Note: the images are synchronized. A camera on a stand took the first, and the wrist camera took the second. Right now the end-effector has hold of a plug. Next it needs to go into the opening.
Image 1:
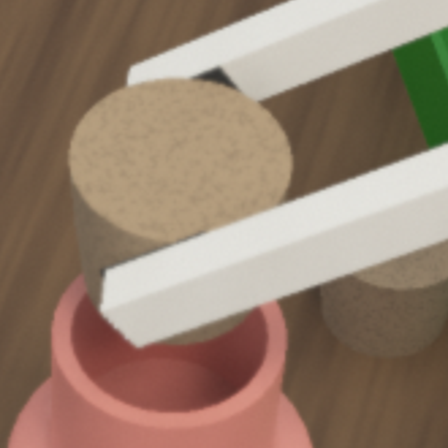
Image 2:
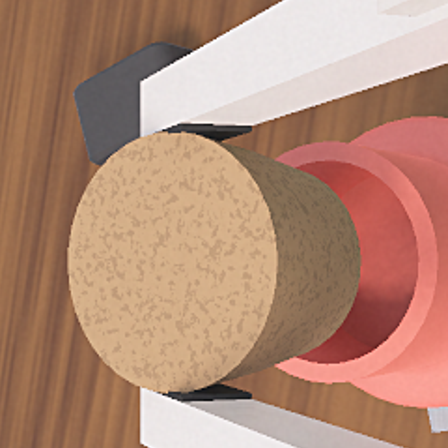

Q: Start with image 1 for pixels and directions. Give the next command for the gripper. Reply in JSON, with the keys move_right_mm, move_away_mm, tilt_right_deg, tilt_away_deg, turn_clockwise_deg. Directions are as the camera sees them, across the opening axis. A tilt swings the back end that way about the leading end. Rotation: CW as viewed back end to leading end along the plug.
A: {"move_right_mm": 0.0, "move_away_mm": 0.0, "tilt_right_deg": 0, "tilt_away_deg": 0, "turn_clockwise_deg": 0}
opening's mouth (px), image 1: (169, 334)
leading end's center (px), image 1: (173, 274)
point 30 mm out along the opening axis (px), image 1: (177, 214)
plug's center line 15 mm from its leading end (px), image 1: (177, 213)
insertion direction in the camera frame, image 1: [-0.03, 0.59, 0.81]
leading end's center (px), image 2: (274, 262)
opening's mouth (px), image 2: (323, 262)
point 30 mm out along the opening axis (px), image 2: (220, 262)
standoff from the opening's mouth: 15.4 mm
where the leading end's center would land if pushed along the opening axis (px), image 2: (322, 262)
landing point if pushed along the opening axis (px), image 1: (169, 334)
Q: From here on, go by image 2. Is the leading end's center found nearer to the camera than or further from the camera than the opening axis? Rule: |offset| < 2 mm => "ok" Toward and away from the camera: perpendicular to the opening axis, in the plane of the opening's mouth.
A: ok
